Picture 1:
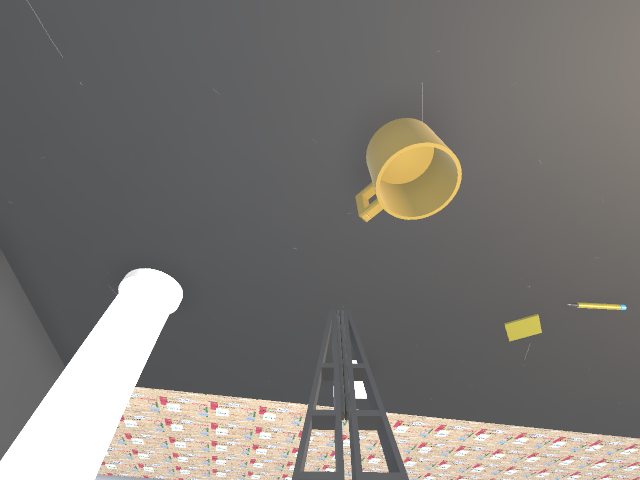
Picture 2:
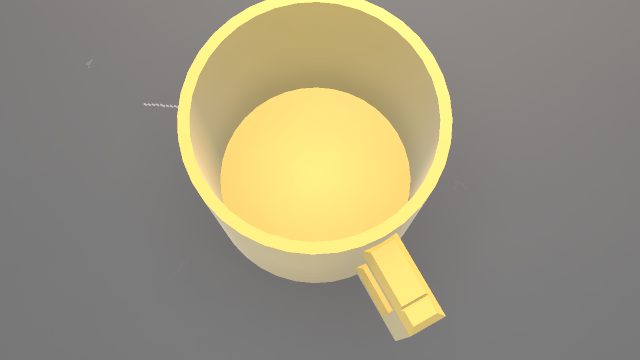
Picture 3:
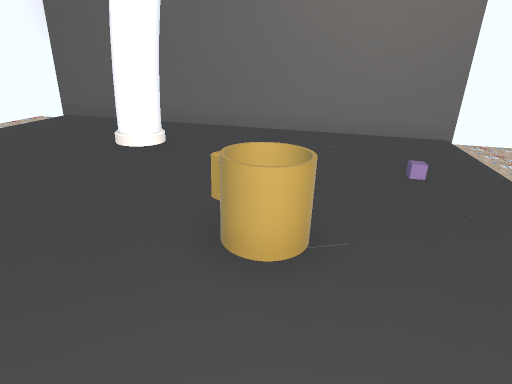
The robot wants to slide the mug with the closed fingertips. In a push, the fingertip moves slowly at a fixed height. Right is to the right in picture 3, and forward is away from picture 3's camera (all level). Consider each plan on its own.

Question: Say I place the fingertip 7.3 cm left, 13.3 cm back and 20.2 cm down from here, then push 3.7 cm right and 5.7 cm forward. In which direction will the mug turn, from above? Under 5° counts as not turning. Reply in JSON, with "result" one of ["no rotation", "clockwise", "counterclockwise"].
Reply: {"result": "no rotation"}

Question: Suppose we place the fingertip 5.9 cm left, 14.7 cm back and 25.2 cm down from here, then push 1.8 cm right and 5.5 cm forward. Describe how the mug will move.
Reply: It slides along with almost no turn.

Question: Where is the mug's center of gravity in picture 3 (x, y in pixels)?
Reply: [261, 201]

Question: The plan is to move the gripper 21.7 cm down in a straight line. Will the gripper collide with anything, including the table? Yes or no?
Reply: No

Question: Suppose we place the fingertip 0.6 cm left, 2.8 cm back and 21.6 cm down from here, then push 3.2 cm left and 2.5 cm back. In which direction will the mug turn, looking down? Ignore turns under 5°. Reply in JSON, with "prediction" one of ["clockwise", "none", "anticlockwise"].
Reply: {"prediction": "anticlockwise"}

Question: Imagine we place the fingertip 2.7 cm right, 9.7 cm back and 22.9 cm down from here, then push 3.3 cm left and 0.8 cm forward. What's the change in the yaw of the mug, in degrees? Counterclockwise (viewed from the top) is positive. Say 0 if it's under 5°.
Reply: 0

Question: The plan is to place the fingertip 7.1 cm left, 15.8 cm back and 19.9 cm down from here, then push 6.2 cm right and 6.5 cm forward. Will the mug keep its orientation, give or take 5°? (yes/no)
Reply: no

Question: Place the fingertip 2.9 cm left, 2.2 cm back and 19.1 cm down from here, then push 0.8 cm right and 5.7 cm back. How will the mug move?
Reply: It slides, and turns clockwise by about 25° (seen from above).

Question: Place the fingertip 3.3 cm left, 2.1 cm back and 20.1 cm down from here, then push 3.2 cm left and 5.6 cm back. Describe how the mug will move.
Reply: It slides, and turns counterclockwise by about 30° (seen from above).

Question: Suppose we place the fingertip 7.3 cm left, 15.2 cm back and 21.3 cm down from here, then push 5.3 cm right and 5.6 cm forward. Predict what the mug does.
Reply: It slides, and turns counterclockwise by about 35° (seen from above).
